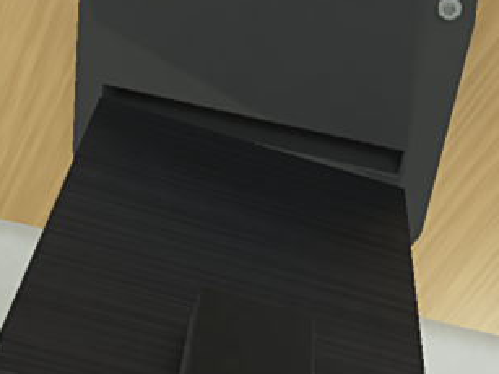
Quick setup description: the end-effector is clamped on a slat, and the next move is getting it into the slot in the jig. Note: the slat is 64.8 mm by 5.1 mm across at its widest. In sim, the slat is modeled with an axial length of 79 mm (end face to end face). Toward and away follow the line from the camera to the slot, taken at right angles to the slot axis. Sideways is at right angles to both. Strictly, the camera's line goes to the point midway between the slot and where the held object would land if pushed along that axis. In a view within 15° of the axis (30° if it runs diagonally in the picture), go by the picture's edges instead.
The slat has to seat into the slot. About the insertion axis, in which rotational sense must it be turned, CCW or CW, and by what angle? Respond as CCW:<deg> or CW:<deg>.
CCW:10
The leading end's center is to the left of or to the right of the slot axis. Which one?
Right
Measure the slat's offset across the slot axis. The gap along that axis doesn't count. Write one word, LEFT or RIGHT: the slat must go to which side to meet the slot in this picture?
LEFT
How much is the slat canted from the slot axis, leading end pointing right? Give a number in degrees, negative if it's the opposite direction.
-10
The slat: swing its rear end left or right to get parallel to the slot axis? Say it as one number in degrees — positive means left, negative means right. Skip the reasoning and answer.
+10
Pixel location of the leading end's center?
(253,153)
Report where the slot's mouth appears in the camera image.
(249,130)
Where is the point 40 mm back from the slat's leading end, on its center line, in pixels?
(237,269)
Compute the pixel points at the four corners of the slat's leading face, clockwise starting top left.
(100,96), (404,187), (395,207), (94,117)
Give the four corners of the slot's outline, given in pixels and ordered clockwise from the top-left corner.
(102,84), (403,152), (397,175), (101,108)
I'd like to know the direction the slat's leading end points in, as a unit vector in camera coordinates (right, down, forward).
[0.00, -0.57, 0.82]
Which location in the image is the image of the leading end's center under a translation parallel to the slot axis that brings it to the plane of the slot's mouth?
(261,138)
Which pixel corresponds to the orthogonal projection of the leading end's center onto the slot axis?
(240,145)
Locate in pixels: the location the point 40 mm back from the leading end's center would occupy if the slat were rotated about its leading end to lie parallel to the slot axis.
(200,249)
